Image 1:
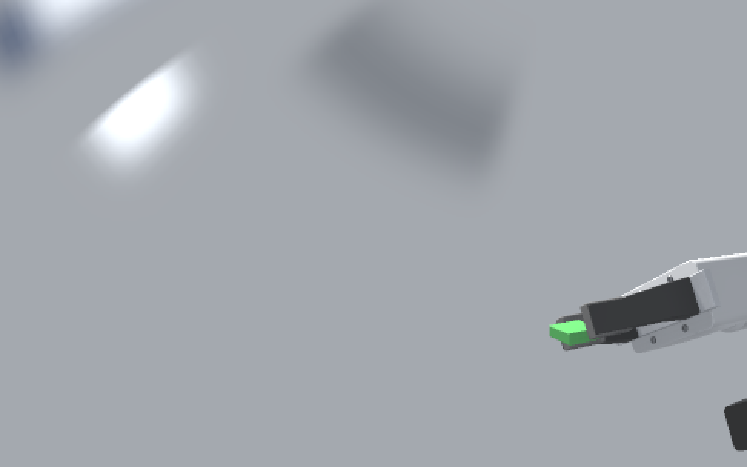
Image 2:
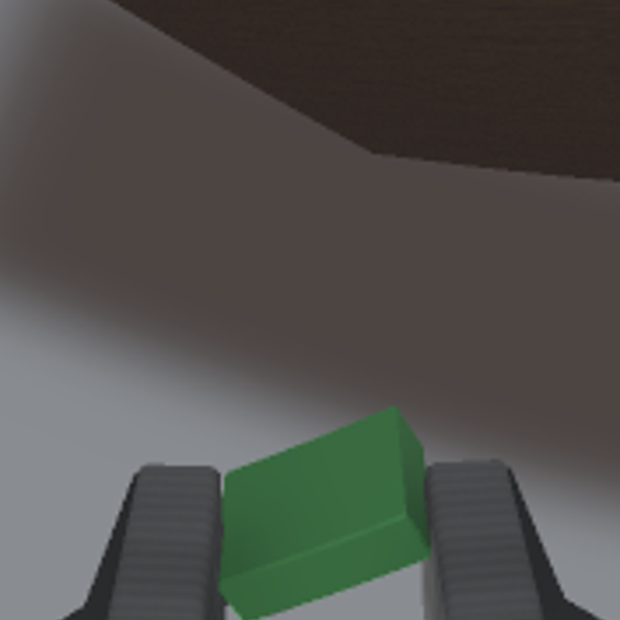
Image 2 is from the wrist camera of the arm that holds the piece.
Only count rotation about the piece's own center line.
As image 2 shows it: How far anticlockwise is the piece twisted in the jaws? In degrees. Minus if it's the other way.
26.9
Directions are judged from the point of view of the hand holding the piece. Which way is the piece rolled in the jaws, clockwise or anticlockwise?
anticlockwise
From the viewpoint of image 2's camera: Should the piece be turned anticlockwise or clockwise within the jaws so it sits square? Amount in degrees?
26.9° clockwise
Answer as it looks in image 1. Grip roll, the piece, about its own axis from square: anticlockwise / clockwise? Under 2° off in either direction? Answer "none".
clockwise
